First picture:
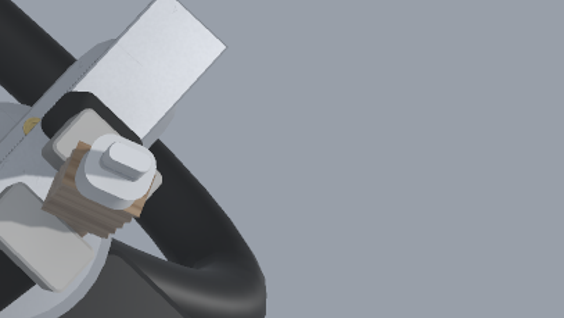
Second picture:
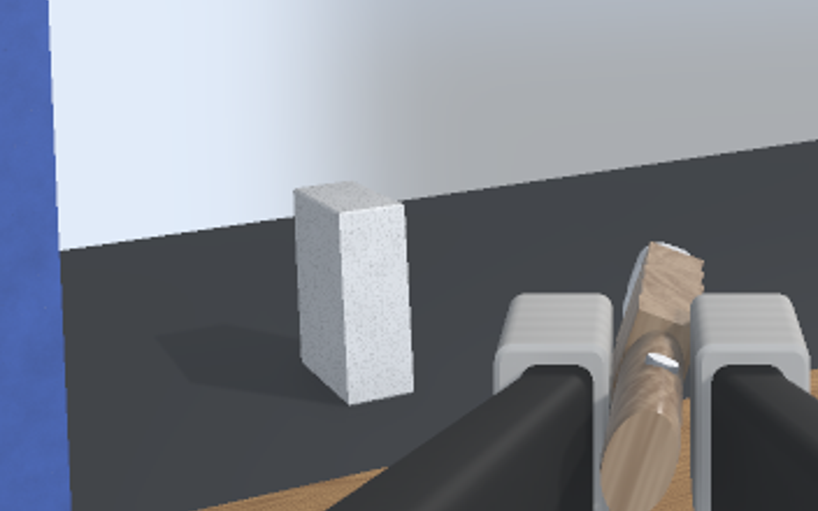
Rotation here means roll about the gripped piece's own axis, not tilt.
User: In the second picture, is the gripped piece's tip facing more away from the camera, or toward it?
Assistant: away
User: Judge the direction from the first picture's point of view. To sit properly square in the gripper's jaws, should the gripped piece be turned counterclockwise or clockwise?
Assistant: clockwise
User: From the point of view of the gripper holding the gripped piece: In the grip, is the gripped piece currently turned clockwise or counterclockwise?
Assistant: clockwise
